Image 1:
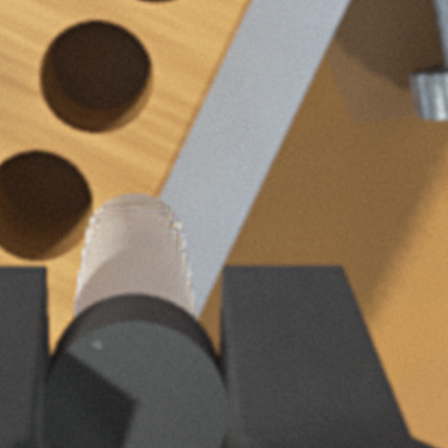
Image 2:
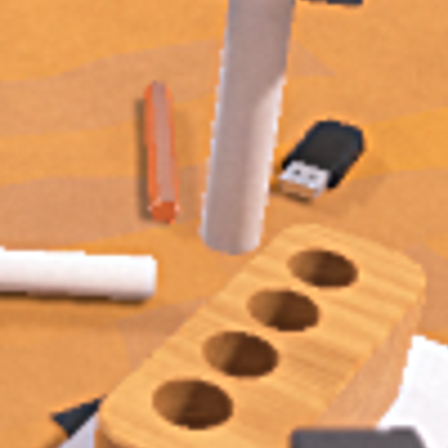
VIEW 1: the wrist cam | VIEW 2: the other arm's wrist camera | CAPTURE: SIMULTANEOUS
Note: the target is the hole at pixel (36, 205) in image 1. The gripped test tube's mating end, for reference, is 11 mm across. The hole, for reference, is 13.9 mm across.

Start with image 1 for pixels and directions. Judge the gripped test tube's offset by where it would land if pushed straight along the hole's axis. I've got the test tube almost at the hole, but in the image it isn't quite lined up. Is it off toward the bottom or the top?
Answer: bottom
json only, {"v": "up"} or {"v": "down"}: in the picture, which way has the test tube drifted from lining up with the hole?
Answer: {"v": "down"}
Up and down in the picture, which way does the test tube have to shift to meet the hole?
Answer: Up
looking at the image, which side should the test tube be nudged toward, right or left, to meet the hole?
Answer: left
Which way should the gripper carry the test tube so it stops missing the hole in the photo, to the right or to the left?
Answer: It should carry it to the left.
